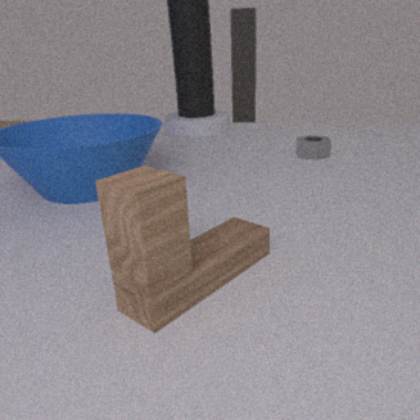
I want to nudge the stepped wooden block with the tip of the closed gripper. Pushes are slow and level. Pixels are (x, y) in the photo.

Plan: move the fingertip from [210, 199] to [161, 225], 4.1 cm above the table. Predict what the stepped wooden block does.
It slides along with almost no turn.
